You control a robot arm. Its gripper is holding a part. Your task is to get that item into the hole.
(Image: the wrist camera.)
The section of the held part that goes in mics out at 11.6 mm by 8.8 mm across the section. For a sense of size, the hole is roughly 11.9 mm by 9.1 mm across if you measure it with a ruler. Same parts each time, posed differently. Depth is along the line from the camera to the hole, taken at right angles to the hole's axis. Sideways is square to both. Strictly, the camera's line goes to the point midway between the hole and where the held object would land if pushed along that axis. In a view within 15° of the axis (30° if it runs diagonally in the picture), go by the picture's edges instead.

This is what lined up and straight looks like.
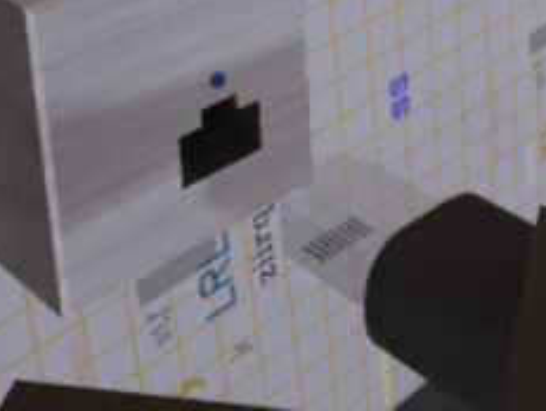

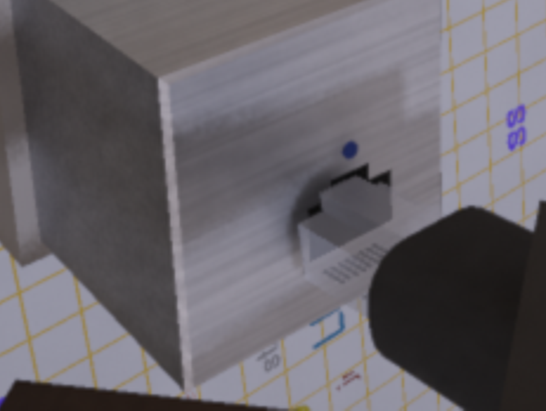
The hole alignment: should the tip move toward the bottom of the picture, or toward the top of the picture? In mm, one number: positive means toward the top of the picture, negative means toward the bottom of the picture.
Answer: 2
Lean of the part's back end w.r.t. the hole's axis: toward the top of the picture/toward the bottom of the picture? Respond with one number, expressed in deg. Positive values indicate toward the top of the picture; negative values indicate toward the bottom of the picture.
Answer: 5
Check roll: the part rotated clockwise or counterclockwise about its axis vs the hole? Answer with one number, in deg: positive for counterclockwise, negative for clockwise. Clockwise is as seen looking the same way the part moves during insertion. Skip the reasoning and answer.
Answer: 0
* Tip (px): [342, 229]

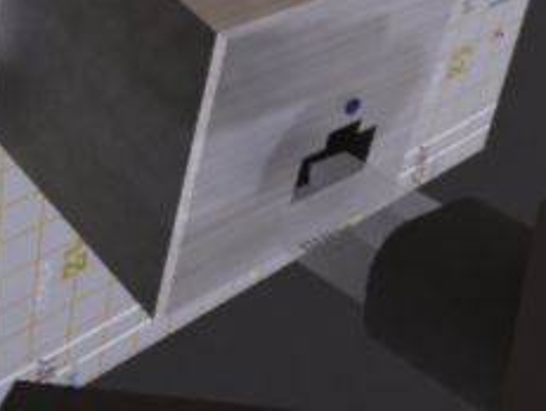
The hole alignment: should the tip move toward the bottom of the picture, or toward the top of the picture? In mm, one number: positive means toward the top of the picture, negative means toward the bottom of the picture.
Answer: 4
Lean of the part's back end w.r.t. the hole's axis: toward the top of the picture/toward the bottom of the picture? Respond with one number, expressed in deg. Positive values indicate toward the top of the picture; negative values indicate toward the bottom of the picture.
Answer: 10
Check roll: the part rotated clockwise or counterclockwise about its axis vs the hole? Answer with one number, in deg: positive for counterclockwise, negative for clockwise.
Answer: -3
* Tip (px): [322, 204]
